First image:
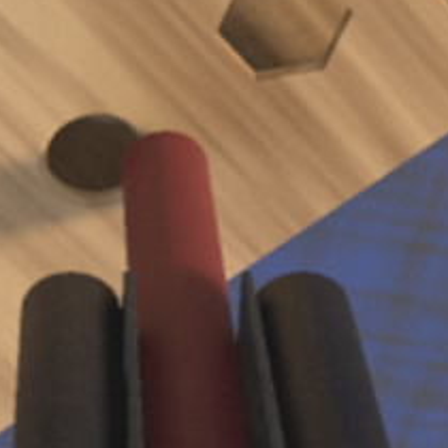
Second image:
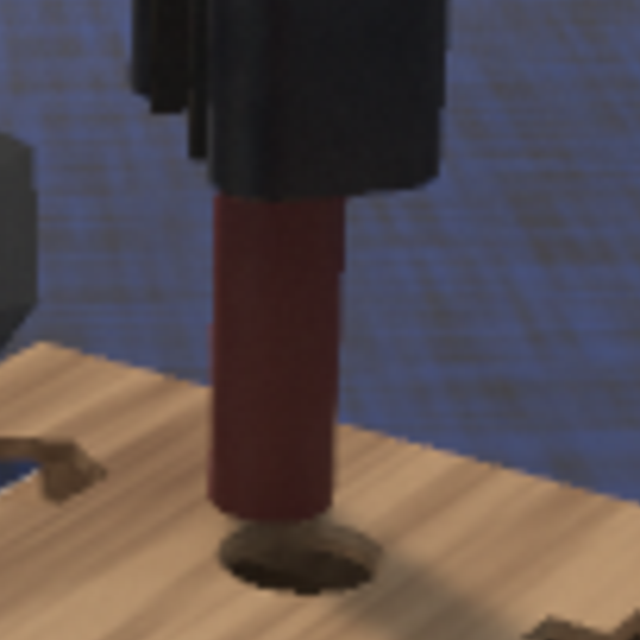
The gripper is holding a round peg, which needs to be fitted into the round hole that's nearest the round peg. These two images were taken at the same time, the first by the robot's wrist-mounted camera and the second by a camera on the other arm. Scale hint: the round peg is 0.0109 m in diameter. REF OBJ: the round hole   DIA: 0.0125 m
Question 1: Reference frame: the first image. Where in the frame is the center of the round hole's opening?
x=94, y=161

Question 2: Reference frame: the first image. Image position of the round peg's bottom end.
x=164, y=167

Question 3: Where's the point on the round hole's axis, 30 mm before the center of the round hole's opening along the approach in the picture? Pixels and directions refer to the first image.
x=103, y=317

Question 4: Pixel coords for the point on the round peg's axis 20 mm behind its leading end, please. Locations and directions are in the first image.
x=175, y=265

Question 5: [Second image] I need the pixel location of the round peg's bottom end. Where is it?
x=270, y=495

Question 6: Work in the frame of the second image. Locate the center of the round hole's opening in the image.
x=301, y=556

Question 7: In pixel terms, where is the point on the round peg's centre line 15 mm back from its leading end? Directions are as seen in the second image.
x=275, y=334

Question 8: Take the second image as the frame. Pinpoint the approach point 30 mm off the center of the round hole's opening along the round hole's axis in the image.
x=315, y=217

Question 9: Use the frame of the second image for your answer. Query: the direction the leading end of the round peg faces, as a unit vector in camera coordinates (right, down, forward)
[0.03, 0.90, 0.44]

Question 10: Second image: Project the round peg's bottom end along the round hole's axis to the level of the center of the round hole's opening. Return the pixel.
x=269, y=513

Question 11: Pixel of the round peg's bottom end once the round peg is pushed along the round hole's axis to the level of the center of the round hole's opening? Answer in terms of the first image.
x=163, y=160

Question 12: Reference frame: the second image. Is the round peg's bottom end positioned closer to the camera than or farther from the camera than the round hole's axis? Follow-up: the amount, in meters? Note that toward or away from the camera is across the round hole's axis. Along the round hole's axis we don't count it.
0.0082 m farther

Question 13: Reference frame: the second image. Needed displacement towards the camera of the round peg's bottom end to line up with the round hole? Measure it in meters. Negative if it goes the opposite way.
0.0082

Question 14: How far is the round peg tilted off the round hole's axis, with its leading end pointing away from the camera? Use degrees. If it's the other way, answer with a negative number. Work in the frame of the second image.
1

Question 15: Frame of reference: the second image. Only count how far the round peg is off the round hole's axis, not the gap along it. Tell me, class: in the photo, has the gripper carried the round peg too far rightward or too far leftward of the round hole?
It has carried it too far leftward.

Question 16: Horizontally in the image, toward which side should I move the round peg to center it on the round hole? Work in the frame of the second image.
The right.
